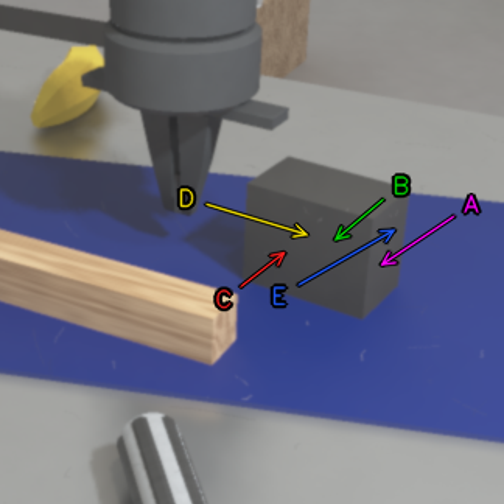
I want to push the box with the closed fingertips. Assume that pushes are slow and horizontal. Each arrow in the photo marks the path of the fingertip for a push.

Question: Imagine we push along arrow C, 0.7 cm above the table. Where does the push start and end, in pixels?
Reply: From [240, 286] to [283, 252]

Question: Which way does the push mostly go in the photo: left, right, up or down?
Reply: right

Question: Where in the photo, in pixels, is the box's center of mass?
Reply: [324, 235]

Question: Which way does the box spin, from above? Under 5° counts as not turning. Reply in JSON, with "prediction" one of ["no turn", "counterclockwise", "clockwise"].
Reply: {"prediction": "clockwise"}
